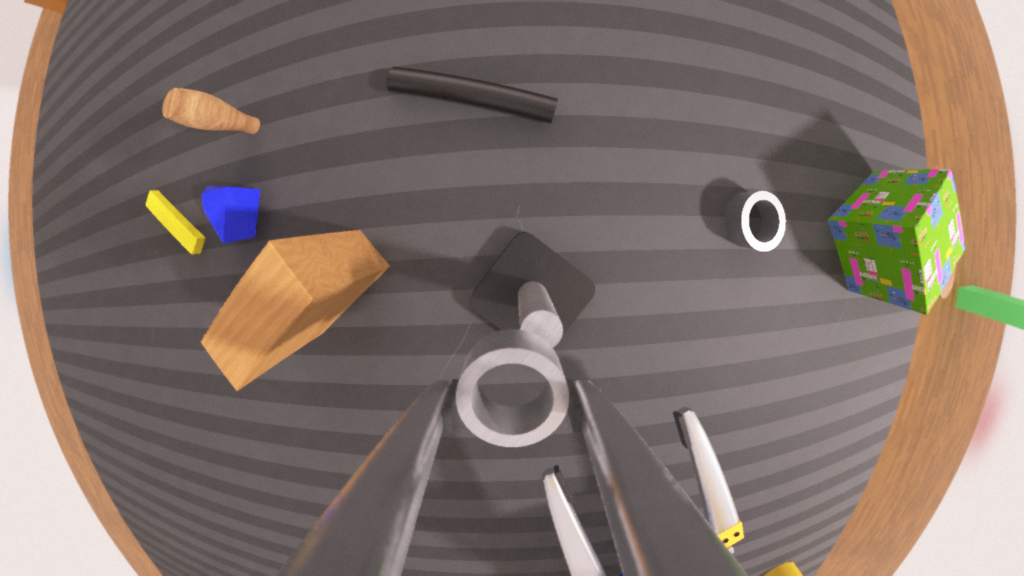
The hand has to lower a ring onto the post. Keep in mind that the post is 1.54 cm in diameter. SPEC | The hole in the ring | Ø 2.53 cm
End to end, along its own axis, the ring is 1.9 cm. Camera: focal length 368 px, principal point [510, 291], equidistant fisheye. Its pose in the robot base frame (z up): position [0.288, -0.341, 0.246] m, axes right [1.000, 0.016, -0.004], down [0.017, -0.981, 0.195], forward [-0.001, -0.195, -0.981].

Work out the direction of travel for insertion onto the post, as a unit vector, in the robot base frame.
[0.00, 0.00, -1.00]

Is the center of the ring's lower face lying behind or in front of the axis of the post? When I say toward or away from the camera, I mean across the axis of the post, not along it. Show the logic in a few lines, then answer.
Leading end at [512, 375], post at [541, 331]
Gap along the axis ≈ 7.6 mm
Pushed straight on, it lands at [512, 367]
Its miss has a component of 32.7 px away from the viewer
Scale that way ≈ 2.55 px/mm
Offset = 32.7 / 2.55 = 12.8 mm
Answer: behind

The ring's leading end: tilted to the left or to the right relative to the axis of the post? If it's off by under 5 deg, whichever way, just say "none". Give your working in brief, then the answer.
Leading end at [512, 375]
10 mm back along its center line: [512, 388]
If it were straight, that would be at [512, 388]
The difference has a component of 0.1 px to the right
At about 3.05 px/mm, that's 0.1 / 3.05 = 0.0 mm
Its back end leans asin(0.0 / 10) = 0° that way
Answer: none

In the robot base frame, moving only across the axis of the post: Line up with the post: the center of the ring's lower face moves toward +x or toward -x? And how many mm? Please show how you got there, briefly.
Move to the right ≈ 12.1 mm, along [0.99, 0.13, 0.00]
Move away from the viewer ≈ -12.8 mm, along [0.13, -0.99, 0.00]
x: 12.1 × 0.99 + -12.8 × 0.13 = 10.3 mm
Answer: +x, 10.3 mm

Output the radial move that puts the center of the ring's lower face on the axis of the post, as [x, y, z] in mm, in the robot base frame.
[10.4, 14.3, 0.0]

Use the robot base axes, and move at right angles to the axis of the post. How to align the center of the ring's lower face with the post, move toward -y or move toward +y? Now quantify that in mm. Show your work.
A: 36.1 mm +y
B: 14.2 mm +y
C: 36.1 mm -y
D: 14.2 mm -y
Move to the right ≈ 12.1 mm, along [0.99, 0.13, 0.00]
Move away from the viewer ≈ -12.8 mm, along [0.13, -0.99, 0.00]
y: 12.1 × 0.13 + -12.8 × -0.99 = 14.2 mm
Answer: B

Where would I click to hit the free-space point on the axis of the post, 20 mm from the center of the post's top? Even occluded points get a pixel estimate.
[546, 350]

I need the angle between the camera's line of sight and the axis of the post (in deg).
18 deg

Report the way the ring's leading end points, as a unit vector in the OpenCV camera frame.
[0.00, -0.19, 0.98]

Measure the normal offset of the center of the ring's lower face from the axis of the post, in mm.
17.6 mm
